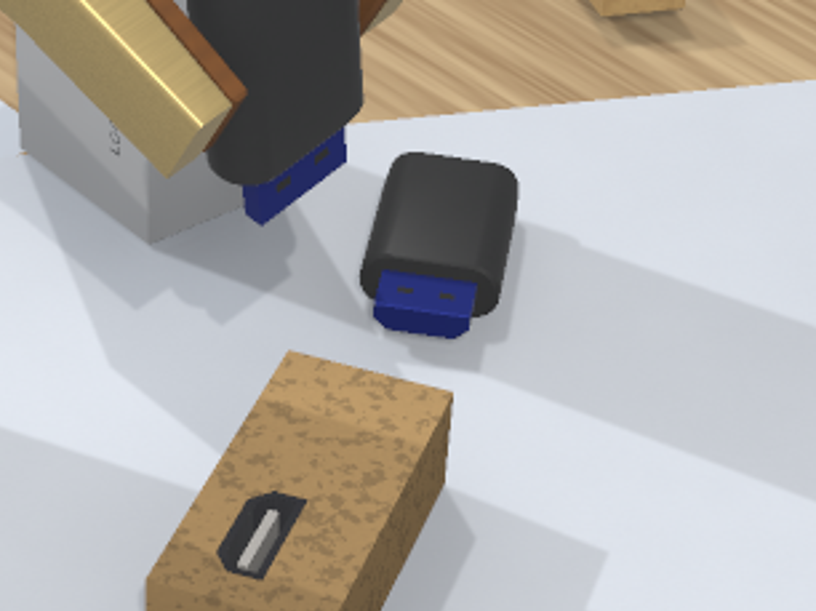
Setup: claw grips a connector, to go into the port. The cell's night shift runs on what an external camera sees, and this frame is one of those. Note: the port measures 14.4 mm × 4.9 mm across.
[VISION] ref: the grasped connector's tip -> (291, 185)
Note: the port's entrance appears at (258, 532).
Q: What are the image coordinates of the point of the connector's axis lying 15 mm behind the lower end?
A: (282, 92)

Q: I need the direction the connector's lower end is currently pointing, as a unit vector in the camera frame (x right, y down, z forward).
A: [-0.01, 0.54, 0.84]

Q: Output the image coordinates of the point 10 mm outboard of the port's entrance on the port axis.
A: (261, 469)

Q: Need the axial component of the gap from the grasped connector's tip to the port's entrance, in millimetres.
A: 40.2 mm

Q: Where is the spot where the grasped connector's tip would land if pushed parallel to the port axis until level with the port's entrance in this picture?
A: (279, 454)

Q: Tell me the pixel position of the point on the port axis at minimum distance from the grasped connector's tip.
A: (268, 260)

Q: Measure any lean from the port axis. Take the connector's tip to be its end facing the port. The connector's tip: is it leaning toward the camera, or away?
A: away

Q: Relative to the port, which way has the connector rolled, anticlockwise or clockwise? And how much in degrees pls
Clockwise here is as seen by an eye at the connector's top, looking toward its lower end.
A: Clockwise, 26 deg

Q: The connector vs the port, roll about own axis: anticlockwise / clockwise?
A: Clockwise

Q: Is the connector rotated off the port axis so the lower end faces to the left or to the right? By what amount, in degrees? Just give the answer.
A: Right, 6 deg

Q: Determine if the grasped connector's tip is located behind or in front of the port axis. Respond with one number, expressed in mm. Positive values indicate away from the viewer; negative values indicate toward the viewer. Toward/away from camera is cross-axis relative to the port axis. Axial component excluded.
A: 15.6

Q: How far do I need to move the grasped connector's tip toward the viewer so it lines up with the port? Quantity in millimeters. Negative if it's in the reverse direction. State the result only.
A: 15.6
